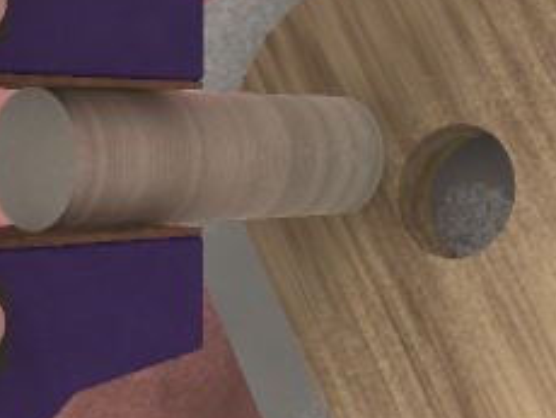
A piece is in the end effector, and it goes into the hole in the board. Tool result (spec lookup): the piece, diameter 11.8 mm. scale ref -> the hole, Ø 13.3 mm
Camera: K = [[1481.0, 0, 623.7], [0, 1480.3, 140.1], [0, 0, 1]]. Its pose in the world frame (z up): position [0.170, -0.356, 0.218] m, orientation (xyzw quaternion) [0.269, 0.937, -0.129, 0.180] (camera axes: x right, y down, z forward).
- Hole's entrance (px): x=455, y=190
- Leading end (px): x=340, y=155
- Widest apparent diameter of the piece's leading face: 117 px
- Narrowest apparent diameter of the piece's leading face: 85 px
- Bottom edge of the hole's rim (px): x=439, y=257
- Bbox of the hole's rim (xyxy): [397, 123, 515, 258]
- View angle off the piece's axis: 44.4°
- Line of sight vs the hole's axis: 31.4°
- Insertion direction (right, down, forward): [0.41, 0.15, 0.90]
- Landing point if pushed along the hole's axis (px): x=348, y=156
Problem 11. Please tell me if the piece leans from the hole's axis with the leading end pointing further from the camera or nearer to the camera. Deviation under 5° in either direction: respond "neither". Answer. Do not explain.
Nearer
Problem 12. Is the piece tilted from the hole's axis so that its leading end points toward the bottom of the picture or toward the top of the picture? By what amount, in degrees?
9.9° up
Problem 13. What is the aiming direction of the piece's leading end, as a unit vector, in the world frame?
[-0.21, -0.03, -0.98]
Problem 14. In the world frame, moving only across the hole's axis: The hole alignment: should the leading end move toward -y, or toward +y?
+y
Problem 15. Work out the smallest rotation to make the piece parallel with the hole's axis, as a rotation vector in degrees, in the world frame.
[2, -12, 0]
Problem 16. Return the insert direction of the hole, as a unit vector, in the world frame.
[0.00, 0.00, -1.00]
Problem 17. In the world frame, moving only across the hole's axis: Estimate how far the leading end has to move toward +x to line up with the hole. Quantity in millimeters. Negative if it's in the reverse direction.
-8.8
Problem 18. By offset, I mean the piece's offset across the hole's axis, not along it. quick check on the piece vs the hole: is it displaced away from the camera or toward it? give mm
away from the camera, 13.2 mm
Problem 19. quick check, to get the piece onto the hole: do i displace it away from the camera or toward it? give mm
toward the camera, 13.2 mm
